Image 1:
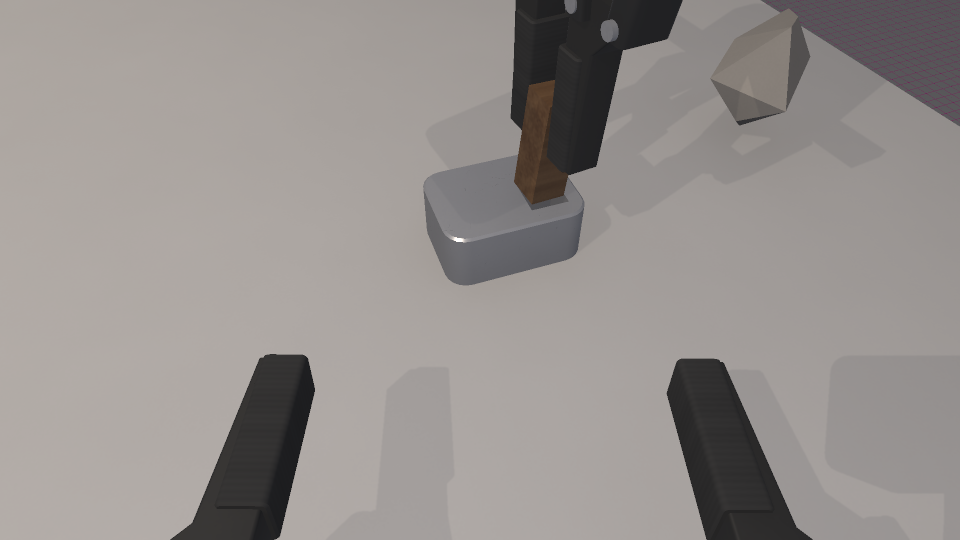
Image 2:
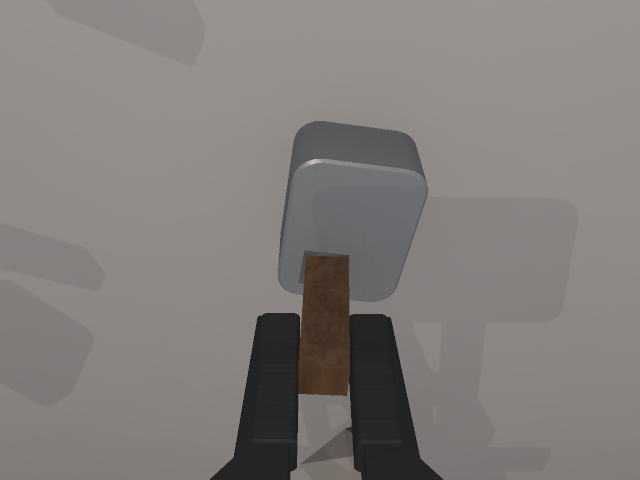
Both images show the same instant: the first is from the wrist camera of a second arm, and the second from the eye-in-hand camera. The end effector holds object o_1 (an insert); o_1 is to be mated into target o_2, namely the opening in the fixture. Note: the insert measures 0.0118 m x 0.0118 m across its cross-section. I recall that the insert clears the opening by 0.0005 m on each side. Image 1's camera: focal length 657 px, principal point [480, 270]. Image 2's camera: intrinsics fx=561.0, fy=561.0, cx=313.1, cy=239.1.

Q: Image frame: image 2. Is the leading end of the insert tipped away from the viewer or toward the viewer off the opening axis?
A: Toward

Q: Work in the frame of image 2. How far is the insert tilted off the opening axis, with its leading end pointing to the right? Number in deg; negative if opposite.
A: 3

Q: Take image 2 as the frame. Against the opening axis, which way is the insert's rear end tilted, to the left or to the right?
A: Left

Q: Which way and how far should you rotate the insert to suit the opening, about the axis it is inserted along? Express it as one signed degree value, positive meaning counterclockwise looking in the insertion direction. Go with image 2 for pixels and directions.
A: -8°

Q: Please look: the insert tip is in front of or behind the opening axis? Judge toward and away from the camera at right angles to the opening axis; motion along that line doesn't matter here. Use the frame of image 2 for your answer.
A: In front
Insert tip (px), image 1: [538, 188]
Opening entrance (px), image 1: [542, 193]
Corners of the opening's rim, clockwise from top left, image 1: [517, 185], [552, 177], [568, 201], [531, 210]
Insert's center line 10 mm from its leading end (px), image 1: [543, 164]
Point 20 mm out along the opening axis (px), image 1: [547, 142]
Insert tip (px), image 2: [326, 271]
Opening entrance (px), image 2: [323, 269]
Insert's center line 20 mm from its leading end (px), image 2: [325, 328]
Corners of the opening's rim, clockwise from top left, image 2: [304, 250], [349, 255], [341, 288], [298, 283]
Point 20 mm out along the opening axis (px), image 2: [324, 322]
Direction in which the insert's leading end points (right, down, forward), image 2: [0.04, -0.69, 0.72]
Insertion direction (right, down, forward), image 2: [0.00, -0.63, 0.77]
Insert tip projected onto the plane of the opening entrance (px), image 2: [326, 266]
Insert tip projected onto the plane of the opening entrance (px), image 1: [538, 193]
